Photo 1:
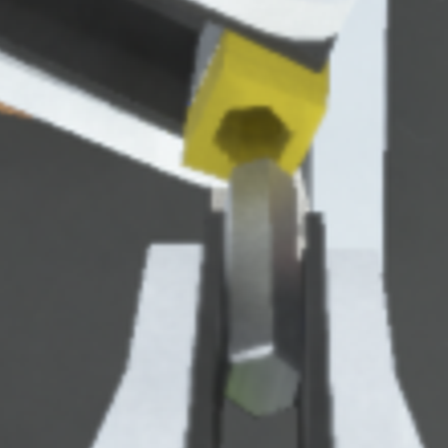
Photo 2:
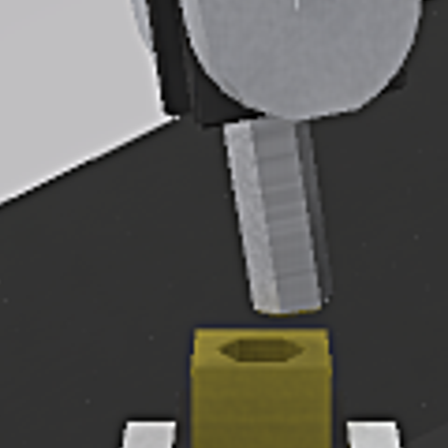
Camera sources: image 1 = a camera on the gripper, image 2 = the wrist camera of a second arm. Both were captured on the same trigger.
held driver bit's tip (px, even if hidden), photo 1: (260, 188)
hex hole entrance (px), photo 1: (252, 138)
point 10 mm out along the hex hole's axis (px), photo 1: (246, 201)
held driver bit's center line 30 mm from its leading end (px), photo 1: (262, 366)
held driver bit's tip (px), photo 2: (294, 306)
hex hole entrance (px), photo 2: (261, 348)
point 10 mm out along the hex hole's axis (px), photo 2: (261, 233)
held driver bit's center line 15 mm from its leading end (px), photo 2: (267, 131)
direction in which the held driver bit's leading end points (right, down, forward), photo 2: [0.16, 0.91, 0.39]
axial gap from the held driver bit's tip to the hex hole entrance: 3 mm
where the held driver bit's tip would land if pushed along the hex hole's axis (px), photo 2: (294, 341)
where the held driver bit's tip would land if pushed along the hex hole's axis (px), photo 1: (261, 168)
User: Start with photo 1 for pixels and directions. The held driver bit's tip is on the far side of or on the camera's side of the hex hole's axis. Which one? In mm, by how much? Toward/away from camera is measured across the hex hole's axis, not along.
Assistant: far side, 3 mm
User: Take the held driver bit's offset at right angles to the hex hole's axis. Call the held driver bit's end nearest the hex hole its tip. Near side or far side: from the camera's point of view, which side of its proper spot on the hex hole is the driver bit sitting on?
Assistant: Far side
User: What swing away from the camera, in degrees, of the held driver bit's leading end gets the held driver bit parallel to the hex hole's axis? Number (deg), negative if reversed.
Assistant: -9
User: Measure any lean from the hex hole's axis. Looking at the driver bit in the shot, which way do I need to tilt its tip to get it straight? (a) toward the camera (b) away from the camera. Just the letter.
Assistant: a
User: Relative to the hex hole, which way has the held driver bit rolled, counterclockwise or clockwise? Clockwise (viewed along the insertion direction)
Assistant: counterclockwise
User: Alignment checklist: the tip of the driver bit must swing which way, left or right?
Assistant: right
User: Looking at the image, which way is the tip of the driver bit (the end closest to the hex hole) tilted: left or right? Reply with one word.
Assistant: left
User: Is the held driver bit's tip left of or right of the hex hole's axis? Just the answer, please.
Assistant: right
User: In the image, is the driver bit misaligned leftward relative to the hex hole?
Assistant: No
